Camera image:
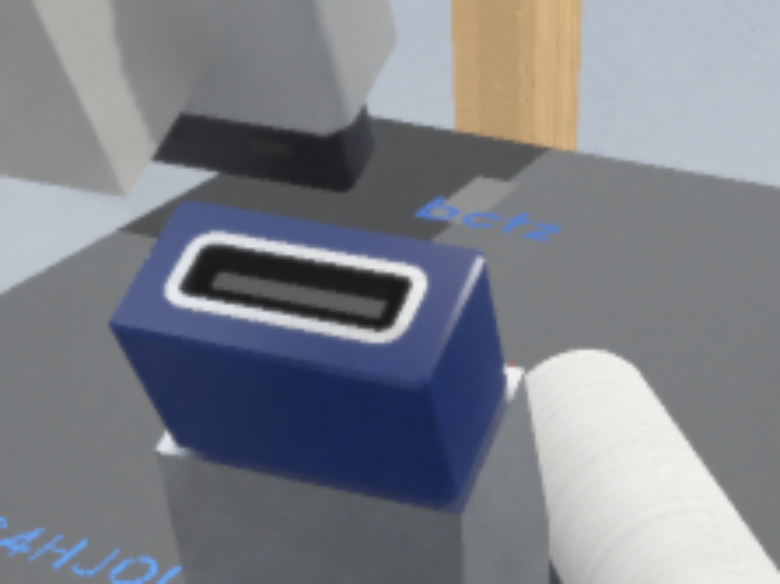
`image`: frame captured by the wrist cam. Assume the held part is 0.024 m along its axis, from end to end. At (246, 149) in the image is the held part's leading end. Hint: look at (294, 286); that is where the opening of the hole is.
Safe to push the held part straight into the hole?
Yes. It's lined up and straight, so slide it straight in.
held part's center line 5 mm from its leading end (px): (221, 80)
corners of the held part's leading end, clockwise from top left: (148, 104), (381, 140), (351, 197), (114, 158)
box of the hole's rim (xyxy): [174, 240, 417, 334]
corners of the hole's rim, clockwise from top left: (205, 240), (417, 278), (390, 334), (174, 294)
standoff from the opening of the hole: 11.7 mm
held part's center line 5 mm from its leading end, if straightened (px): (221, 80)
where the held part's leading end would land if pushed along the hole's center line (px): (296, 285)
